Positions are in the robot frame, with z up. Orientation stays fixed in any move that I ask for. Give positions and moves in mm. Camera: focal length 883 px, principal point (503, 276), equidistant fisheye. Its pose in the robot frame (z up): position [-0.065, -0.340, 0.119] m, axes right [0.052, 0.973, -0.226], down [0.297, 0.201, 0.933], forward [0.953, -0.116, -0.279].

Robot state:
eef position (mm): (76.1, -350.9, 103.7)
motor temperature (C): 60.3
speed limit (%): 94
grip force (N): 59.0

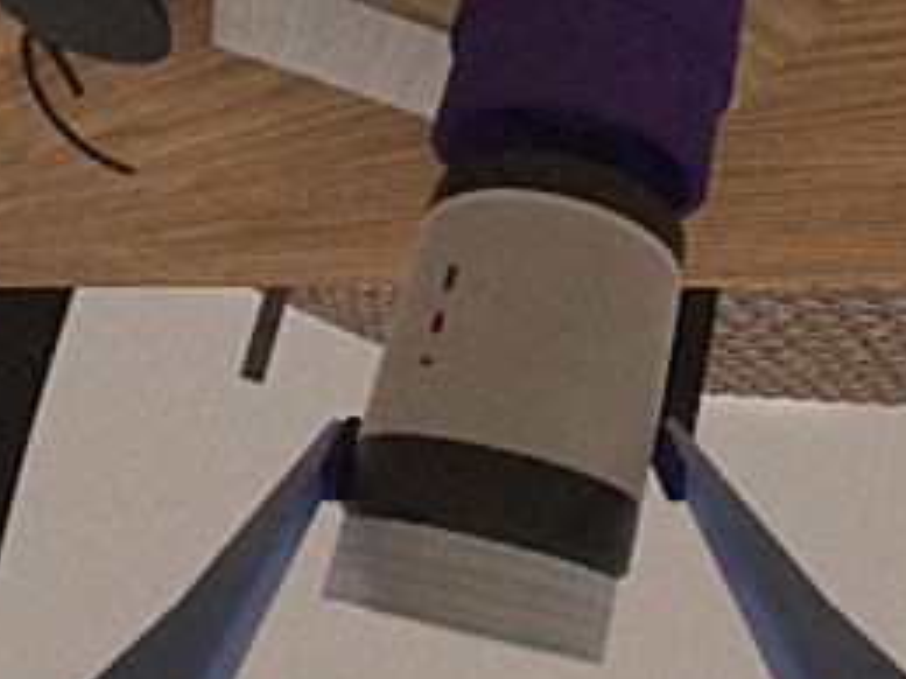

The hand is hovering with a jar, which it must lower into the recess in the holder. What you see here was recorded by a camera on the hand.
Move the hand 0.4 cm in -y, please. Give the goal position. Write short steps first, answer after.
Now at (76.1, -350.9, 103.7)
Move by (0.0, -4.0, 0.0)
x: 76.1 + 0.0 = 76.1
y: -350.9 - 4.0 = -354.9
z: 103.7 + 0.0 = 103.7
=> (76.1, -354.9, 103.7)

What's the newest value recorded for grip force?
59.0 N
